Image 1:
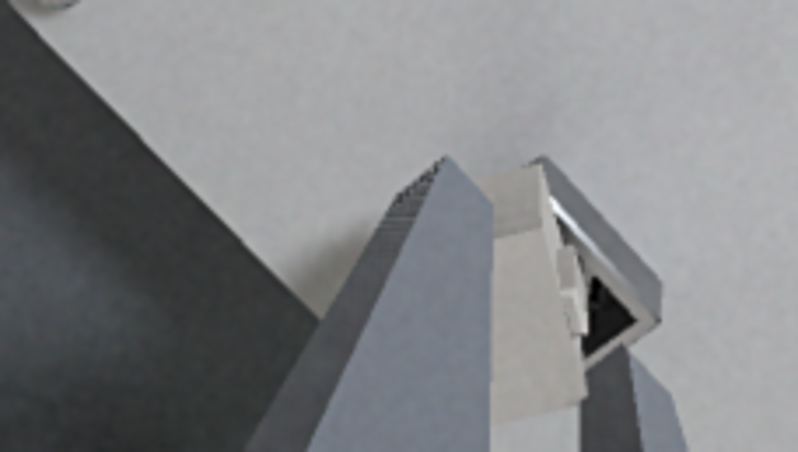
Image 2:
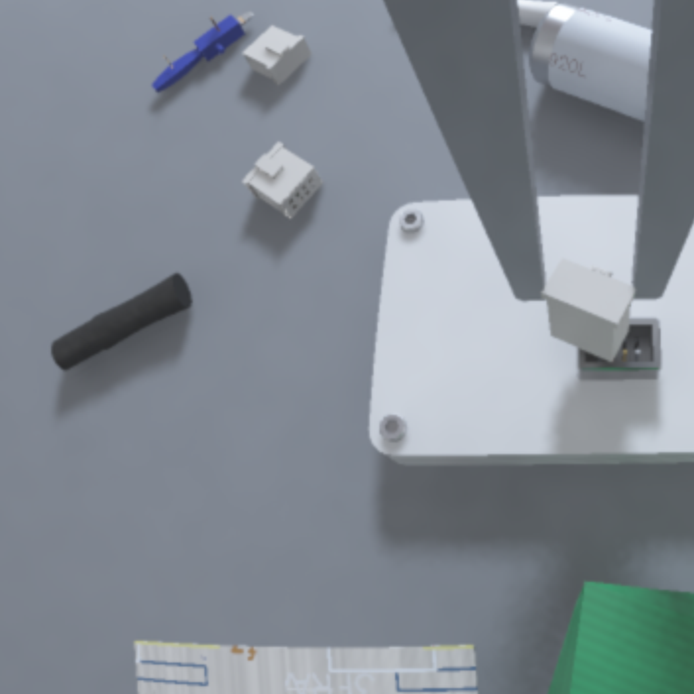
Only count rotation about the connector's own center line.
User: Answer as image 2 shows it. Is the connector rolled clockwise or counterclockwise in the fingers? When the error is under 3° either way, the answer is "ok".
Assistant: clockwise
